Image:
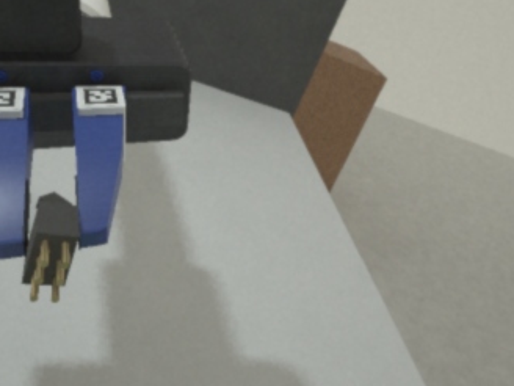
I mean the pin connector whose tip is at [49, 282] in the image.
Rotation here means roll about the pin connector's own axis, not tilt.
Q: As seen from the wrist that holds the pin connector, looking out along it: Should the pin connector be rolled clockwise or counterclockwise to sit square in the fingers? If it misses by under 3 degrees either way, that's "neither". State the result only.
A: clockwise
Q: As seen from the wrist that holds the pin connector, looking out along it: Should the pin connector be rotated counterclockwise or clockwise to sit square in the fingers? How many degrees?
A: clockwise, 16 degrees
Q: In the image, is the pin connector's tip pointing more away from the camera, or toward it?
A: toward
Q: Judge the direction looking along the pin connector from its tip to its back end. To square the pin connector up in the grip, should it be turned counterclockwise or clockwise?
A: counterclockwise
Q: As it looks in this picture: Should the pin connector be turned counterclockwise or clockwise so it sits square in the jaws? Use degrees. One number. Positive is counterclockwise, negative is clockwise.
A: 16
